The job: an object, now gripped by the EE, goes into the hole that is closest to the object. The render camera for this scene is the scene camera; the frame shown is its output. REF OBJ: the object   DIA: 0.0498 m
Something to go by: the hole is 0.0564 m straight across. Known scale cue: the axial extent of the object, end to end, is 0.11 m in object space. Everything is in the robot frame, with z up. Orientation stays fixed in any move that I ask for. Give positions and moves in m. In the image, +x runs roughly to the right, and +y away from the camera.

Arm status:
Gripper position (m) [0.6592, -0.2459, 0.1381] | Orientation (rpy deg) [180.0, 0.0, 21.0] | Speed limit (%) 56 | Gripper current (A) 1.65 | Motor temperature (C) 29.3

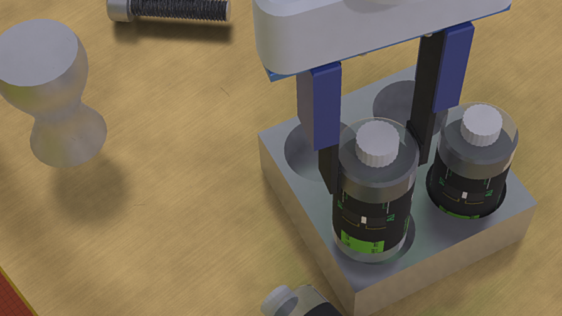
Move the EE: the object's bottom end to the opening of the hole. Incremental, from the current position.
[0.0042, 0.0077, -0.0104]
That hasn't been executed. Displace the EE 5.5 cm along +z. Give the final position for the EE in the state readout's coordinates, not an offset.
[0.6592, -0.2459, 0.1931]
